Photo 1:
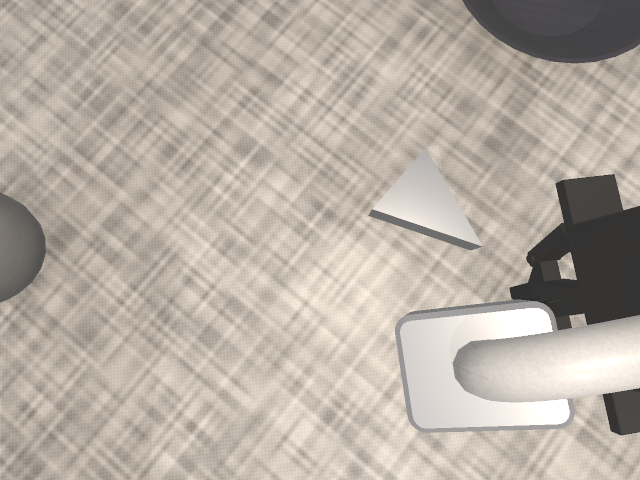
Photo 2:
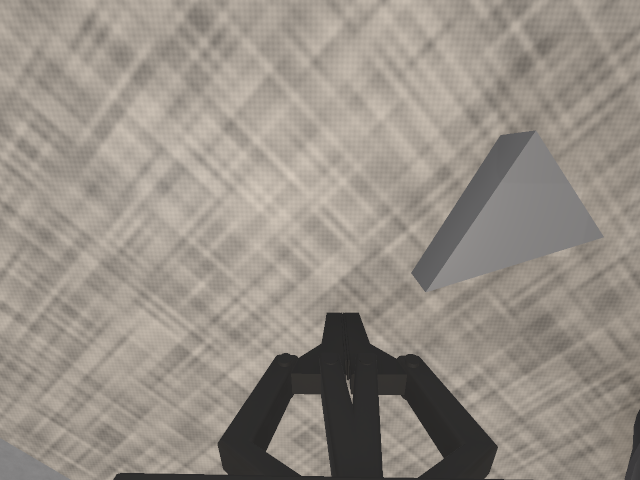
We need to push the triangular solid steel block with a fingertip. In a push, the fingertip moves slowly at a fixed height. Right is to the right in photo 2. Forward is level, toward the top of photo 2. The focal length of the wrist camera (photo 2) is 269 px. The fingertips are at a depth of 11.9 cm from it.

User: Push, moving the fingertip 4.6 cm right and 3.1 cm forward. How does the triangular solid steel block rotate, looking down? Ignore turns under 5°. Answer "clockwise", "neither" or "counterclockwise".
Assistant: counterclockwise
